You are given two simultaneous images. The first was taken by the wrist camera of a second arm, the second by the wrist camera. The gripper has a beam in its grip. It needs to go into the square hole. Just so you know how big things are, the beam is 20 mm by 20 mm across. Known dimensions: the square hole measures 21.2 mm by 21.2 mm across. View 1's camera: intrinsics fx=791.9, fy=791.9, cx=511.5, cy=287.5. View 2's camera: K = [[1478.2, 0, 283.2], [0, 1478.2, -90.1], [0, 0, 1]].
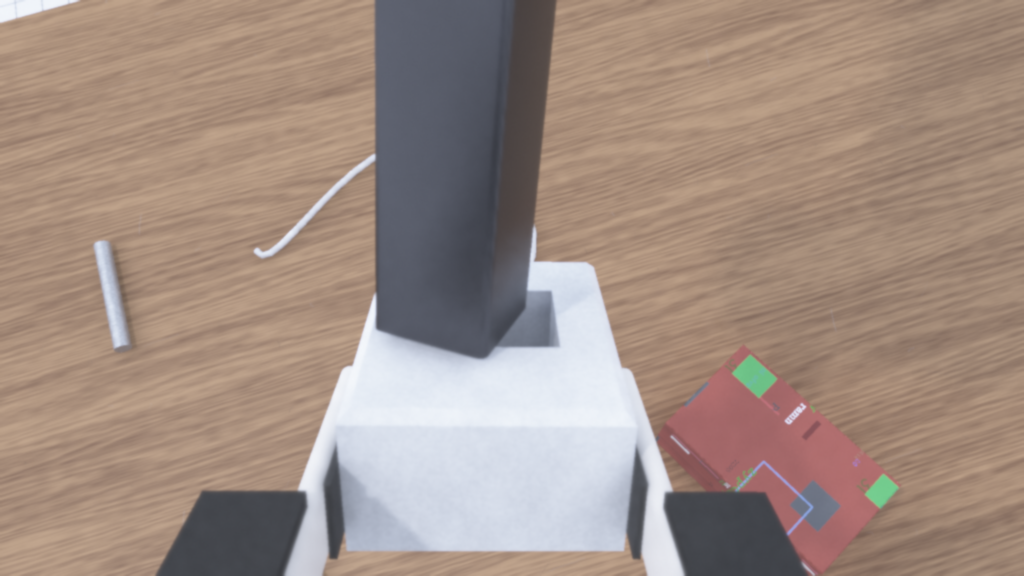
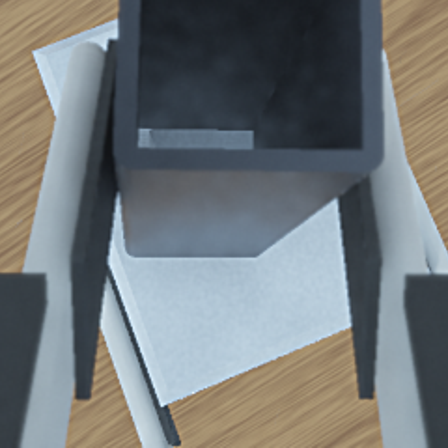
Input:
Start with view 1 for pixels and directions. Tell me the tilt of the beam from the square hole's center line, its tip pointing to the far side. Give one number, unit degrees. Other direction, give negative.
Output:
2.5

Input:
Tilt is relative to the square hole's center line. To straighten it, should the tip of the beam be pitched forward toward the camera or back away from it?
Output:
The tip should be pitched forward toward the camera.
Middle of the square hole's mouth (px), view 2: [233, 149]

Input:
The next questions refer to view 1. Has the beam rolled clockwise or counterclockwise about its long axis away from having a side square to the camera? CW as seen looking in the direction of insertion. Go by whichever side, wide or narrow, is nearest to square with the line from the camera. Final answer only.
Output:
Clockwise

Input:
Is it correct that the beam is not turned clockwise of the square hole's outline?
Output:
No

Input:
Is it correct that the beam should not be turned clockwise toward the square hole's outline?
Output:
Yes

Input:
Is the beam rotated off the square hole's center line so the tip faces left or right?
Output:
Left

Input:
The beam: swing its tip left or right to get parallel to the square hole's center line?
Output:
Right
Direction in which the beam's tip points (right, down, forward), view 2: [-0.10, 0.28, 0.95]
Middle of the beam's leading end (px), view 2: [195, 187]
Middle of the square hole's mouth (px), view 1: [495, 316]
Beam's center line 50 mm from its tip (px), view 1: [469, 10]
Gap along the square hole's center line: 0.0017 m
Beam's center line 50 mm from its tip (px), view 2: [211, 142]
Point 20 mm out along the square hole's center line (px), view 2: [232, 127]
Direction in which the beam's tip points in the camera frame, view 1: [-0.08, 0.88, 0.47]
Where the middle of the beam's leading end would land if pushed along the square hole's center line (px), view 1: [453, 325]
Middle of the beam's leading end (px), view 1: [453, 316]
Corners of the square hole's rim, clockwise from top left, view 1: [438, 289], [551, 290], [560, 347], [430, 346]

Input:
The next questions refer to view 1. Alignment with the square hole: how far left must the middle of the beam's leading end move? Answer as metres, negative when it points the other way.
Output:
-0.0073
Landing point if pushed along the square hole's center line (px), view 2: [195, 188]

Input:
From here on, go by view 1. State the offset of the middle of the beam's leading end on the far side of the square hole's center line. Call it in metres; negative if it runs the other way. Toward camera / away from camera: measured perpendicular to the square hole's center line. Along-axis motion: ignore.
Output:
-0.0032

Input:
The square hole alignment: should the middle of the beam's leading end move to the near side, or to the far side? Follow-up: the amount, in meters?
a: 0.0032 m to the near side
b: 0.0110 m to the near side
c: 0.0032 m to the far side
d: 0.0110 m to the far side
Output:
c
